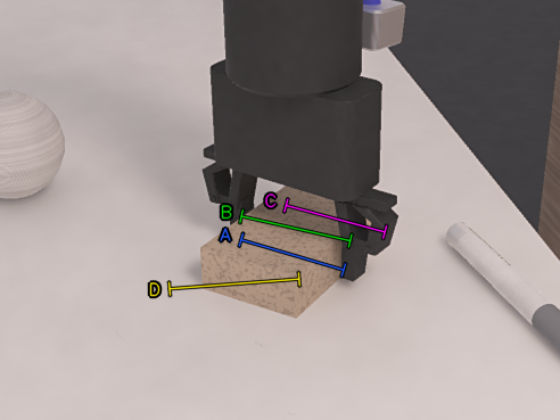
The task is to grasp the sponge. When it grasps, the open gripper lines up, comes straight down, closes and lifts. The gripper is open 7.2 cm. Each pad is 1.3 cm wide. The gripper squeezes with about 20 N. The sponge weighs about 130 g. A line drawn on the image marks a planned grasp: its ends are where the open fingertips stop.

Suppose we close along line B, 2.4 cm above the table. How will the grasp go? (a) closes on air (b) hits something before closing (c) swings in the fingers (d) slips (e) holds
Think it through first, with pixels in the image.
Open fingertips: [241, 216] and [350, 240]
Way in: clear.
The fingers overlap it by 0.3 cm from their tips.
Width at the pads: 6.4 cm
Once gripped, the pads press on it about 5° from head-on.
Weight: about 130 g
Center of mass: [292, 245], 0.3 cm horizontally from the middle of where it's gripped
The pads can hold that.
Answer: e
